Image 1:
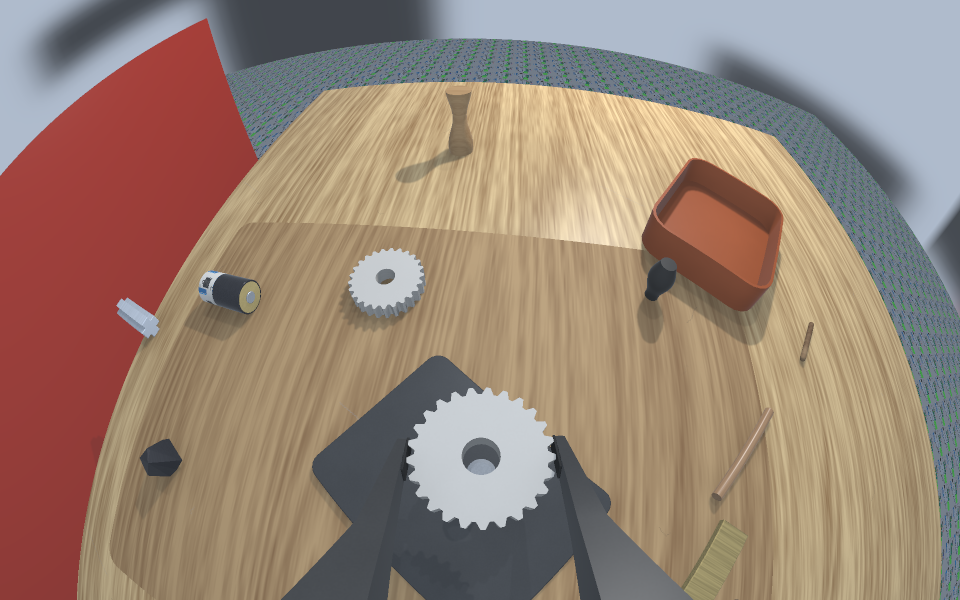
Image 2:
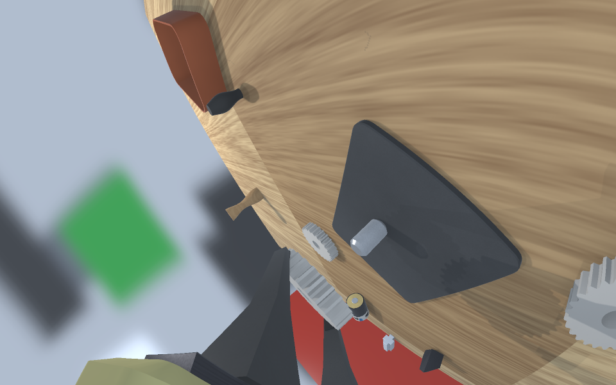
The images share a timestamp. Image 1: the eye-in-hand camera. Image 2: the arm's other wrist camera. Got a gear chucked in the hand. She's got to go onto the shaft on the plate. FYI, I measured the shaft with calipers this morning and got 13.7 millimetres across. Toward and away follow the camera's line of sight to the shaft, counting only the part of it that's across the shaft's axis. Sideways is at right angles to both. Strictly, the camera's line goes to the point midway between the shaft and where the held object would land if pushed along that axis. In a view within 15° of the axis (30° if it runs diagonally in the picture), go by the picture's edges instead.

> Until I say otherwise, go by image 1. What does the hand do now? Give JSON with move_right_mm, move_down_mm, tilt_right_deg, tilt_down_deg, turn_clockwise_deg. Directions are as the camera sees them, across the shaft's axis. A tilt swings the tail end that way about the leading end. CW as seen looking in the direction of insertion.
{"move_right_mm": -0.1, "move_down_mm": 0.0, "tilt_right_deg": 0, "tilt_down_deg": 0, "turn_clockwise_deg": 0}
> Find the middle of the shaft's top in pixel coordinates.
[481, 472]
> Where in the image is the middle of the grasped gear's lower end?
[481, 461]
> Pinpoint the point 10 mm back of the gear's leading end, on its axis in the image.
[481, 456]
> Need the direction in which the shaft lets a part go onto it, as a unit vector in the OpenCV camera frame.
[0.01, 0.58, 0.82]
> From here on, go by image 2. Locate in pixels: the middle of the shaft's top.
[356, 250]
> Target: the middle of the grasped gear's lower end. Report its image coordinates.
[320, 283]
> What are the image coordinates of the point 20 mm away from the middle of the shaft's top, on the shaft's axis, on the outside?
[332, 272]
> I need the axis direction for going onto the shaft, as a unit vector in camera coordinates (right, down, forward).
[0.75, -0.57, 0.34]
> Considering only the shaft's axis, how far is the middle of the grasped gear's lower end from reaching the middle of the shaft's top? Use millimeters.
30 mm
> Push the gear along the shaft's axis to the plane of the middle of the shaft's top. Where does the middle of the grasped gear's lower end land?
[356, 249]
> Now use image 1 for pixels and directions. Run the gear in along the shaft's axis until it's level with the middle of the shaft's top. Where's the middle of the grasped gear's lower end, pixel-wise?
[481, 472]
